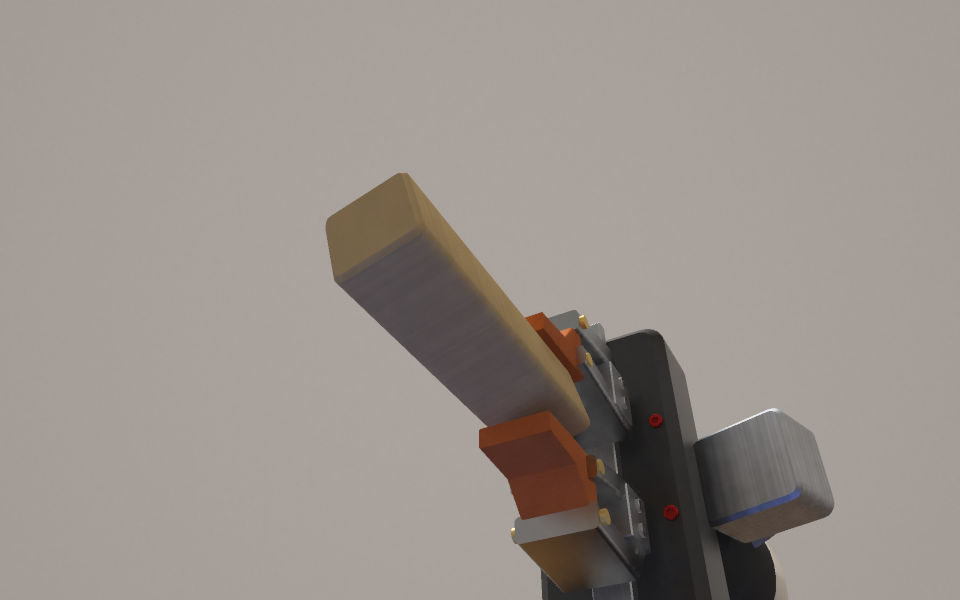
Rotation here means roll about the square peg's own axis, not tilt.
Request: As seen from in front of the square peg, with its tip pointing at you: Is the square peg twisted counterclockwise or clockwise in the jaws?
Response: Counterclockwise

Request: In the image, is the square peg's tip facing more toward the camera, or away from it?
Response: Toward

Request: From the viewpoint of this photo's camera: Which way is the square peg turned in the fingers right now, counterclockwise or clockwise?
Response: Counterclockwise

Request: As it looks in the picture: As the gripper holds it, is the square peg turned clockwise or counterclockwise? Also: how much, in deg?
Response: 16° counterclockwise

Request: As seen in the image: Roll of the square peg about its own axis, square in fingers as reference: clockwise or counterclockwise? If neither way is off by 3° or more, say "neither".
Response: Counterclockwise
